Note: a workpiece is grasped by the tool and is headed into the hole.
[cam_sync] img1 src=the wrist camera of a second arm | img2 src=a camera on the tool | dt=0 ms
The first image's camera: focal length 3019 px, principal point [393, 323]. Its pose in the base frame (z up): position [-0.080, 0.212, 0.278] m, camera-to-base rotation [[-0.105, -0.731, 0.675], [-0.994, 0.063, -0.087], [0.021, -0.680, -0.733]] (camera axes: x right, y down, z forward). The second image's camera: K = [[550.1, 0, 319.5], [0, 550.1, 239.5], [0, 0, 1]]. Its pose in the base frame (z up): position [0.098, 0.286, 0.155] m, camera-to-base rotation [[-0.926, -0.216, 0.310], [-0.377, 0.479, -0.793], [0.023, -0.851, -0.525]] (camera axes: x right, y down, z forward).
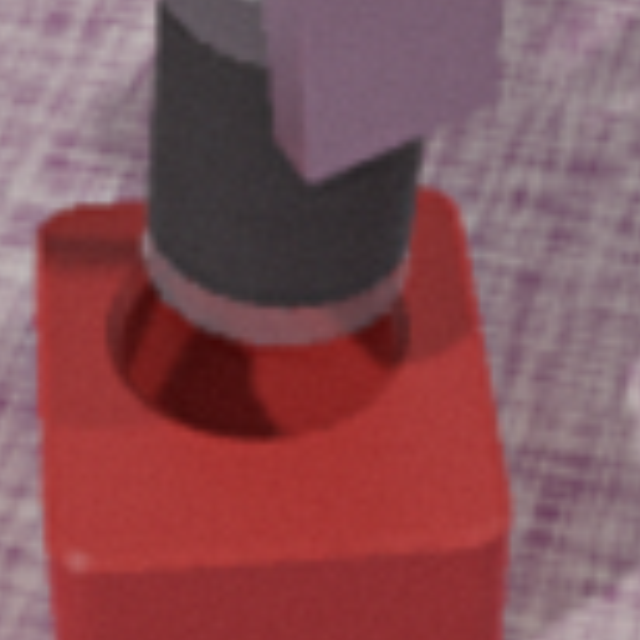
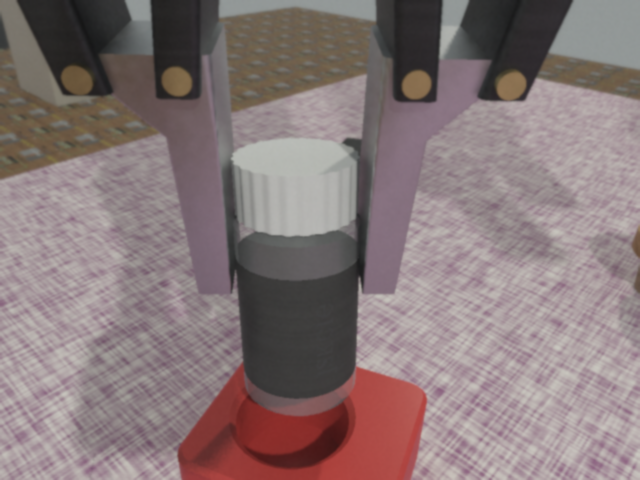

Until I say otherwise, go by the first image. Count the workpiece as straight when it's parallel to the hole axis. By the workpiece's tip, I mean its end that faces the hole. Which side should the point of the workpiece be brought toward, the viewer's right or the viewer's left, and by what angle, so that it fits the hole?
The viewer's right, 4°
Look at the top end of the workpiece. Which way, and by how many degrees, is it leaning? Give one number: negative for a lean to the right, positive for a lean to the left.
-4°
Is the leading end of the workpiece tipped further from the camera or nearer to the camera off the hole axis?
nearer
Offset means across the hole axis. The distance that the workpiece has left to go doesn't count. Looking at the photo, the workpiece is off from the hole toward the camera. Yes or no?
Yes
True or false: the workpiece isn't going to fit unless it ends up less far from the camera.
False
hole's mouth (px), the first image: [258, 327]
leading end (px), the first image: [274, 268]
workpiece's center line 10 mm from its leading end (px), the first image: [281, 196]
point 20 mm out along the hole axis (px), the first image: [256, 195]
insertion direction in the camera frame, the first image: [-0.02, 0.68, 0.73]
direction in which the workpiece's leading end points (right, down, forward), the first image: [-0.10, 0.72, 0.68]
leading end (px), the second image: [300, 382]
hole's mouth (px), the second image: [292, 414]
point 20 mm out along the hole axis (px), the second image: [292, 356]
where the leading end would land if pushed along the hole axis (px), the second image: [300, 410]
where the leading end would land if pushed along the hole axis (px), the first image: [275, 335]
